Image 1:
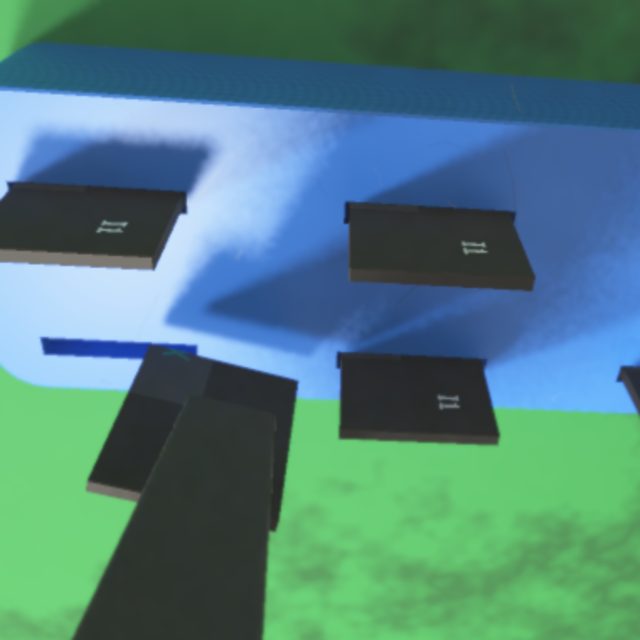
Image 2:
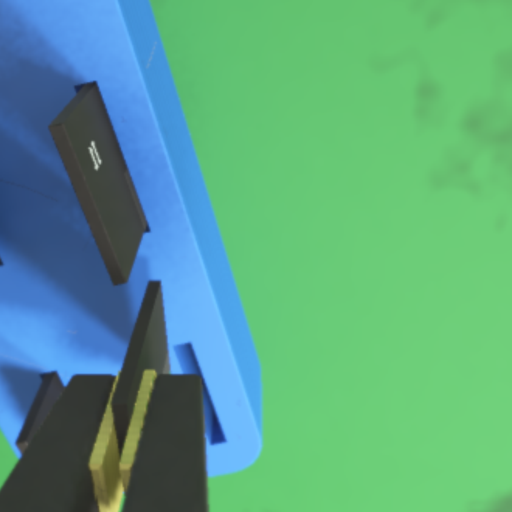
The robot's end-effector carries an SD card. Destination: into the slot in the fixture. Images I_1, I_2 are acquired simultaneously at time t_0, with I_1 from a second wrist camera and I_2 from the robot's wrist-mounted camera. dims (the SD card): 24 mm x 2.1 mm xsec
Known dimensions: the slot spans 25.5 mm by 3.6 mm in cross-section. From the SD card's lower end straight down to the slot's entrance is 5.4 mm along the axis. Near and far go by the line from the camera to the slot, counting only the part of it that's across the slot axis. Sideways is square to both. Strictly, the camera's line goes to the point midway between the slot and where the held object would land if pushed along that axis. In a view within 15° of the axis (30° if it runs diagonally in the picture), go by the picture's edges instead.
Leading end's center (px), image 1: x=224, y=366
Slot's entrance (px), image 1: x=120, y=349
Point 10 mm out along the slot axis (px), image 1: x=104, y=385
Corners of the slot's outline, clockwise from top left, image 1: x=39, y=336, x=197, y=344, x=198, y=362, x=43, y=355
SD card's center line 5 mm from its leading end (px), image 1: x=219, y=384
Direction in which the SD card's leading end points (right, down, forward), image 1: [0.00, -0.56, 0.83]
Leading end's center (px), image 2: x=161, y=338
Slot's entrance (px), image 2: x=201, y=396
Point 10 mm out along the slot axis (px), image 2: x=197, y=429
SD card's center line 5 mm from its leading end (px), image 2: x=157, y=355
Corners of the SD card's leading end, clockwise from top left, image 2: x=148, y=279, x=161, y=279, x=173, y=391, x=162, y=391
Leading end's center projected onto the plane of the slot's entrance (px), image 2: x=165, y=322
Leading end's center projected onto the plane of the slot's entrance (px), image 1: x=229, y=347

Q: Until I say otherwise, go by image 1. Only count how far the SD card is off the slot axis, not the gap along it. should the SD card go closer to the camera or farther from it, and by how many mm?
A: farther from the camera, 7.4 mm

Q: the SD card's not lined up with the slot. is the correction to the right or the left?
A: to the left

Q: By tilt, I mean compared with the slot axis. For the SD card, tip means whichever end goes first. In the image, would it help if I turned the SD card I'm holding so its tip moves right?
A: No

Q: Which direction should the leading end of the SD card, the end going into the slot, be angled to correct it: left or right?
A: left

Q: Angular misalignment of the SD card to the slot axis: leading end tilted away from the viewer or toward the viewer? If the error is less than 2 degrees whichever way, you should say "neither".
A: neither

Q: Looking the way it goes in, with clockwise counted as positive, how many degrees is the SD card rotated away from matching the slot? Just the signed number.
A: +13

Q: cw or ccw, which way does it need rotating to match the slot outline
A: ccw
